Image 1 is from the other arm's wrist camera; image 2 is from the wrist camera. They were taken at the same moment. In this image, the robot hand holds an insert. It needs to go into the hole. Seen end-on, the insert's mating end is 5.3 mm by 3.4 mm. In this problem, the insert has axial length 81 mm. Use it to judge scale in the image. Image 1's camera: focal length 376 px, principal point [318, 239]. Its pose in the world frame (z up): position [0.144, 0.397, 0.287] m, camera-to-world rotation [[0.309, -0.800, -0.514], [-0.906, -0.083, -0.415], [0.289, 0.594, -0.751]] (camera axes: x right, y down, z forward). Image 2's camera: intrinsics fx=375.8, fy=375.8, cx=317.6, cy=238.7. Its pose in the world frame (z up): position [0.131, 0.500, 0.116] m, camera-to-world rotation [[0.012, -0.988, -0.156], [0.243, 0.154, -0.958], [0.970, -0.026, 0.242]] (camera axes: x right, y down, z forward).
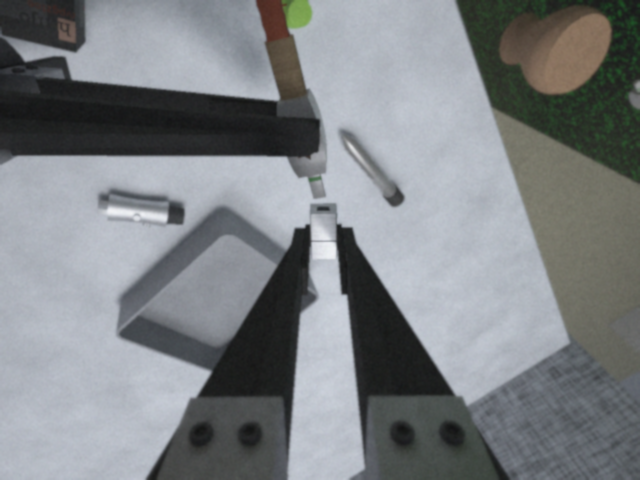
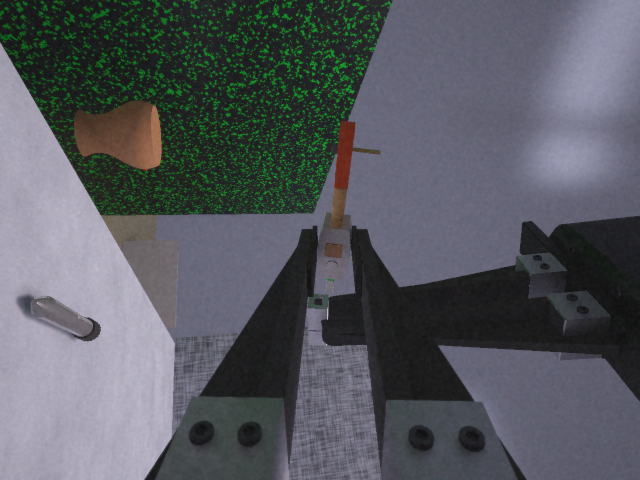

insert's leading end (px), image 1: [320, 196]
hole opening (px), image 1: [323, 208]
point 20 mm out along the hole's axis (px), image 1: [322, 164]
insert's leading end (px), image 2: [329, 288]
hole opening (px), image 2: [318, 301]
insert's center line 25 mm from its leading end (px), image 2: [333, 249]
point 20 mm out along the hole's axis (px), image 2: [318, 266]
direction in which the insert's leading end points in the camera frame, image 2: [-0.06, 0.76, 0.64]
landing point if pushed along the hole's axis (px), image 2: [329, 303]
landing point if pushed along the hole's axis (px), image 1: [320, 214]

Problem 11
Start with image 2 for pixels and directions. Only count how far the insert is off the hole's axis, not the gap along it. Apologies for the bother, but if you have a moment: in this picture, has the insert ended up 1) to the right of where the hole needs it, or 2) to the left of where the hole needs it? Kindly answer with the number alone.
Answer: 1

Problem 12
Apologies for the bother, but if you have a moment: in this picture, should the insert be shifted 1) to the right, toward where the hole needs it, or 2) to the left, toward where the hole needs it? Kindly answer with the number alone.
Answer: 2

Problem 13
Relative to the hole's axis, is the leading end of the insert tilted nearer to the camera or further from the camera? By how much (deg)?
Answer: 12° further

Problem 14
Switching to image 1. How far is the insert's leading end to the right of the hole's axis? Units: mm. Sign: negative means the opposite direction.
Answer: -1

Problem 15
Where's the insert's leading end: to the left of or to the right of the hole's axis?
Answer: left
